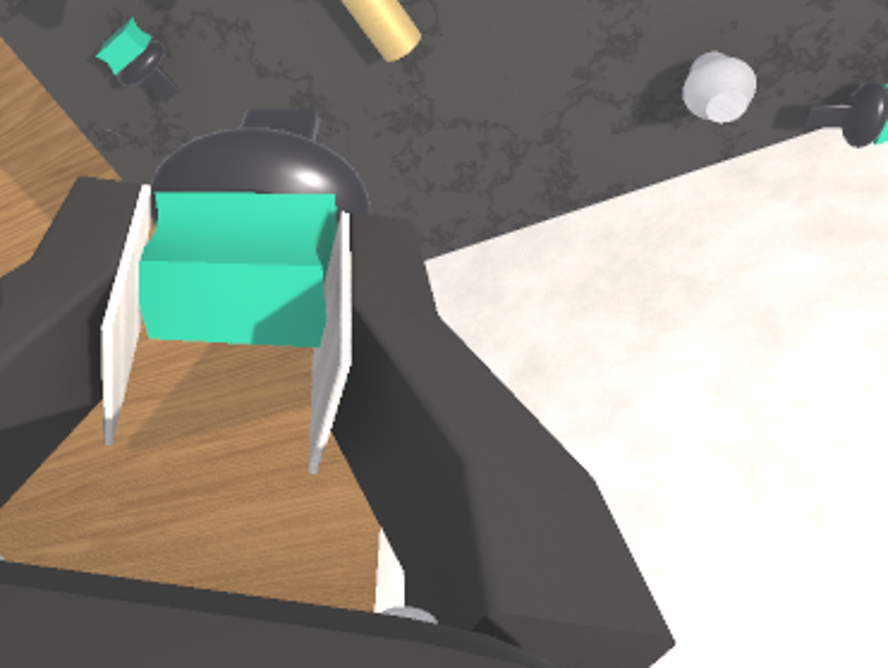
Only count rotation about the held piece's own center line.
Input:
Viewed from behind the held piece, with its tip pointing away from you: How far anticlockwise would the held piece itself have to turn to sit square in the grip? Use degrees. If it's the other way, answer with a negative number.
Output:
-13.5
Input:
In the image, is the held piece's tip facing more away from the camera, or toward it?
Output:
Away
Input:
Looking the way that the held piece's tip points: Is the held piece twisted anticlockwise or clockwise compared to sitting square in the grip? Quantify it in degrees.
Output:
Anticlockwise, 13.5°
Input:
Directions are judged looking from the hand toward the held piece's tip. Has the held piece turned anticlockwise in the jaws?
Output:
Yes
